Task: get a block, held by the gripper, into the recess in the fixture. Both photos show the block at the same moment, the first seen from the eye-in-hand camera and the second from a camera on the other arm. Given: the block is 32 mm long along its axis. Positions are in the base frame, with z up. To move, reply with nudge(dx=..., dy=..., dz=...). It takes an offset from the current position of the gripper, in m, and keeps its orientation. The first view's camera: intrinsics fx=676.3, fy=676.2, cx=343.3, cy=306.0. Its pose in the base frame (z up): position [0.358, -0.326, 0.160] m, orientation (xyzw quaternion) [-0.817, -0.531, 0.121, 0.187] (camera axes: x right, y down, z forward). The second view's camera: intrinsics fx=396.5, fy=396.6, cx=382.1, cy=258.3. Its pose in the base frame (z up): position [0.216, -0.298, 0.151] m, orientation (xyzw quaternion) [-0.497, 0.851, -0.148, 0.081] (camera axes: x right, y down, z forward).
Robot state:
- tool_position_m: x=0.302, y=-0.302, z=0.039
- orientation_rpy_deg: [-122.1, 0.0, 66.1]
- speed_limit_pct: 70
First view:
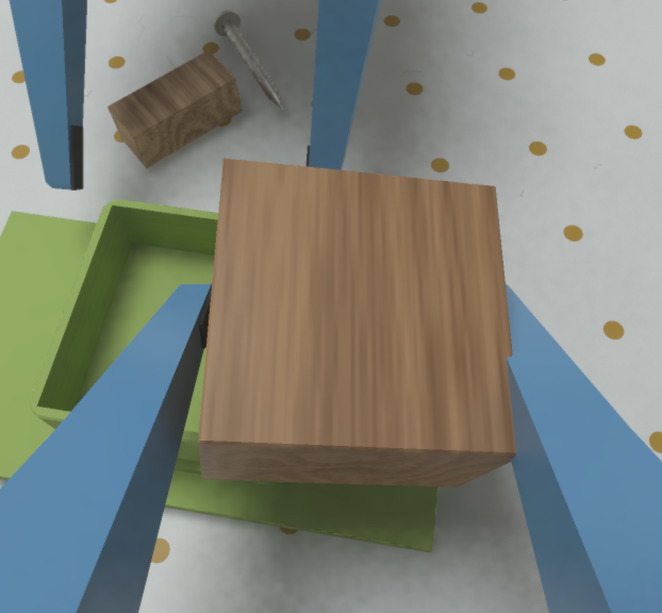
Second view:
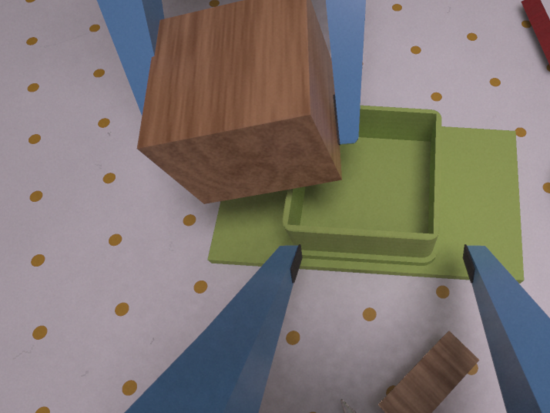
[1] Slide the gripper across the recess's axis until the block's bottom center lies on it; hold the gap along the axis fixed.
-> nudge(dx=-0.025, dy=-0.024, dz=0.000)
